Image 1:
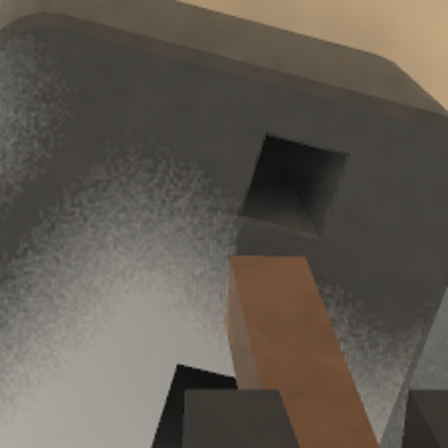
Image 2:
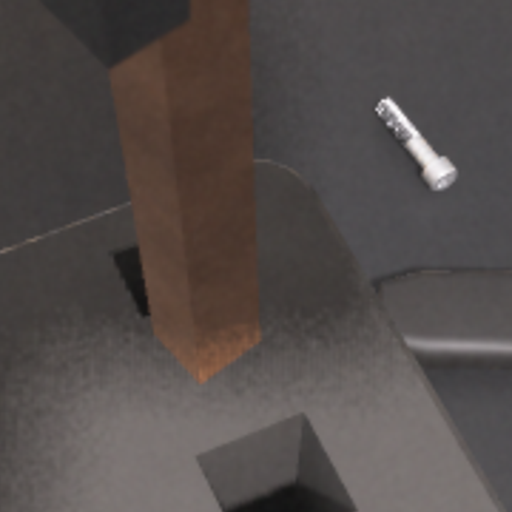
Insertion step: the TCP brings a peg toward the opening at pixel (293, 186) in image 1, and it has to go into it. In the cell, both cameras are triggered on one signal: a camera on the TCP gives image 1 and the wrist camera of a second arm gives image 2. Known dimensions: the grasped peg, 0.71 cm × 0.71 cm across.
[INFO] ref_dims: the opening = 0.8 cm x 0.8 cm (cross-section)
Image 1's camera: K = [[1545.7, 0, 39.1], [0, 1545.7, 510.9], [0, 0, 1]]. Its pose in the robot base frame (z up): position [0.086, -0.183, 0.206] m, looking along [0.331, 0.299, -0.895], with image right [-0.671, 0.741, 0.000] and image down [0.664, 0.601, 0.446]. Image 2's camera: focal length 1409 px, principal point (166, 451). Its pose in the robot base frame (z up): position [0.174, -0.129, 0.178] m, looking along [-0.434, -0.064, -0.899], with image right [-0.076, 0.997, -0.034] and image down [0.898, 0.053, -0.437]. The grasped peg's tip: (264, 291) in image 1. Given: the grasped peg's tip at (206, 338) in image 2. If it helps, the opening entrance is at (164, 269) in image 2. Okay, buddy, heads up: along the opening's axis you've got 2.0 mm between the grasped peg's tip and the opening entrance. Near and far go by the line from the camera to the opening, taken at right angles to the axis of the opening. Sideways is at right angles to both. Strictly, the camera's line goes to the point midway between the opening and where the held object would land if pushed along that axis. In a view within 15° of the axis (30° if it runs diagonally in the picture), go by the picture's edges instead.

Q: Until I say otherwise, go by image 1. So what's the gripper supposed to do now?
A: Roll the peg 14° clockwise, as seen from its back end. Shift the peg 6.7 mm right and 7.4 mm toward the camera. Then push it straight in.
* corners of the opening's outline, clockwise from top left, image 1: (266, 135), (347, 156), (319, 236), (240, 216)
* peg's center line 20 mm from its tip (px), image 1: (285, 363)
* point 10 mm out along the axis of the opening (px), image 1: (310, 215)
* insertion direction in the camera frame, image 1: [0.00, -0.45, 0.90]
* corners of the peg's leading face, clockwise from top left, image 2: (153, 334), (212, 292), (260, 342), (200, 386)
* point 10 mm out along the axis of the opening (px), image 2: (160, 209)
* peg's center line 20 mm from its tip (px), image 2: (194, 217)
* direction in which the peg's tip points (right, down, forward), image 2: [0.08, 0.42, 0.90]
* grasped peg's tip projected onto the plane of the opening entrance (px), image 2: (206, 349)
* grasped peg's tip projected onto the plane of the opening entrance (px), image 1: (262, 284)
